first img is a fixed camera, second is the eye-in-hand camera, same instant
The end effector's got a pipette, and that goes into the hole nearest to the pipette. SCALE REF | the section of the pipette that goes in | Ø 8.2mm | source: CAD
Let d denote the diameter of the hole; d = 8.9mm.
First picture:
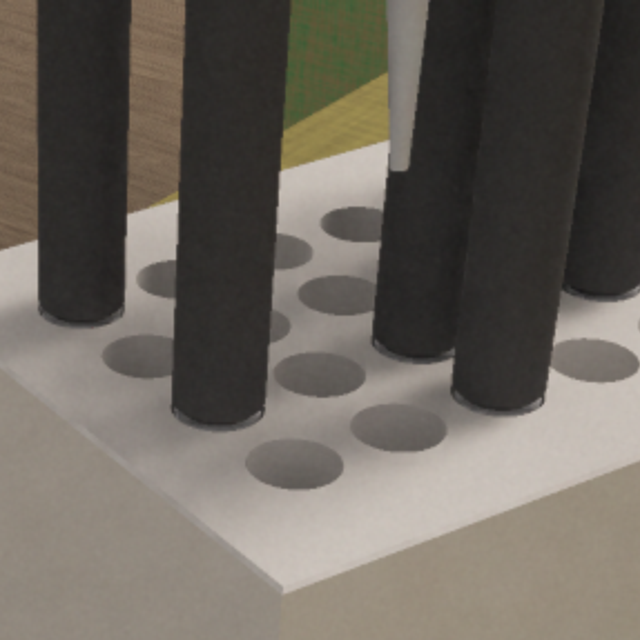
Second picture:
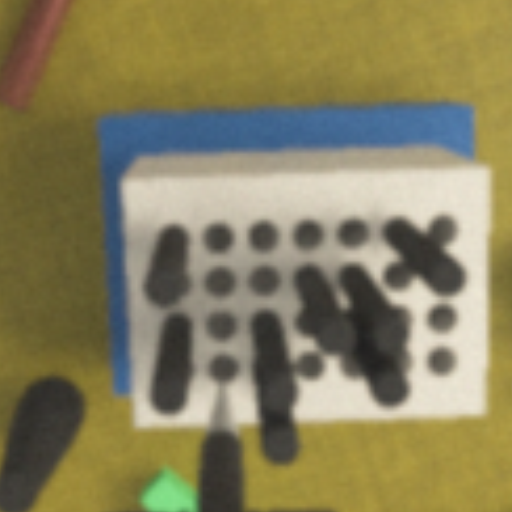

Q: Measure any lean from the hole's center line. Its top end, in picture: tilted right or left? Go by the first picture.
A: left
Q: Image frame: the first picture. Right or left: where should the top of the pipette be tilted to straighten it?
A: right
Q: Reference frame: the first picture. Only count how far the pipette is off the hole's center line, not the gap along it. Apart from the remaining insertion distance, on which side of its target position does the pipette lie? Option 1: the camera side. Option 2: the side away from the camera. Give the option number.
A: 2
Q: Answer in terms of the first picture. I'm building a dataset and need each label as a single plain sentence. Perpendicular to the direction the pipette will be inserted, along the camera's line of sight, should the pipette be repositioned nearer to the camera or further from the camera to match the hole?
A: It should be repositioned nearer to the camera.
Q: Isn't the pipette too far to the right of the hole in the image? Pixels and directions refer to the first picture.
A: No
